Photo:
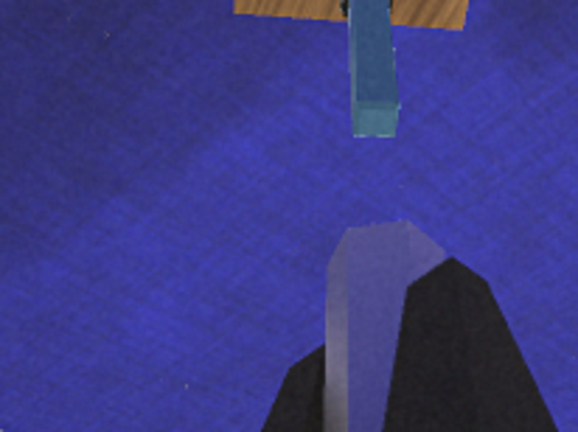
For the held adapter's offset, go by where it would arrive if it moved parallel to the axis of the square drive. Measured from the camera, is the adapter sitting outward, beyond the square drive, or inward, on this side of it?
Inward
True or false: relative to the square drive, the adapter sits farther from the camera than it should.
False
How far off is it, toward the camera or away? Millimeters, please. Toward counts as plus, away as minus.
+4 mm
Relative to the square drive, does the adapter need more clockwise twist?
No.
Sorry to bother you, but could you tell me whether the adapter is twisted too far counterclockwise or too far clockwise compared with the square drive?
Clockwise
